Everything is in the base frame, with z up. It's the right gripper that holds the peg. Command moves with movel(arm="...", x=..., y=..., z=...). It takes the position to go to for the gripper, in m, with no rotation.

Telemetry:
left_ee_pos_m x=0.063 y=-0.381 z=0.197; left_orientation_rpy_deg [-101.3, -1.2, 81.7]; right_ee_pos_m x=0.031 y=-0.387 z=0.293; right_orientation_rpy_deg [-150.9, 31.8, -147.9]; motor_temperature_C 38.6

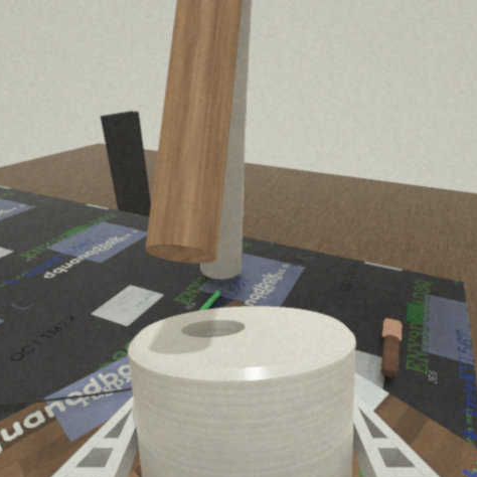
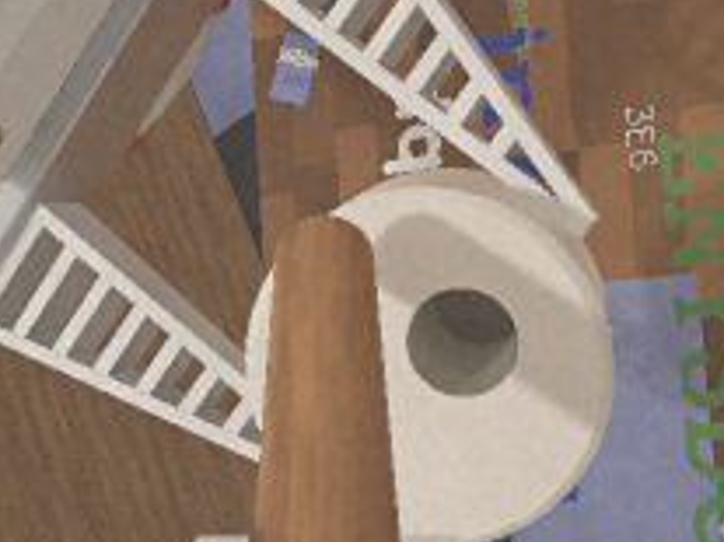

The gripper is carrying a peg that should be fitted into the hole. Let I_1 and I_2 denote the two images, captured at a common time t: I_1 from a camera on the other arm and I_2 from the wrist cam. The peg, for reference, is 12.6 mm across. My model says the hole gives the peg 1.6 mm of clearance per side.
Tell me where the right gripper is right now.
x=0.031 y=-0.387 z=0.293

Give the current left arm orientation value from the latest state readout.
[-101.3, -1.2, 81.7]

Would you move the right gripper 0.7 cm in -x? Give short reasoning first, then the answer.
Now at x=0.031 y=-0.387 z=0.293
Move by x=-0.007 y=0.000 z=0.000
x: 0.031 - 0.007 = 0.024
y: -0.387 + 0.000 = -0.387
z: 0.293 + 0.000 = 0.293
Answer: movel(arm="right", x=0.024, y=-0.387, z=0.293)
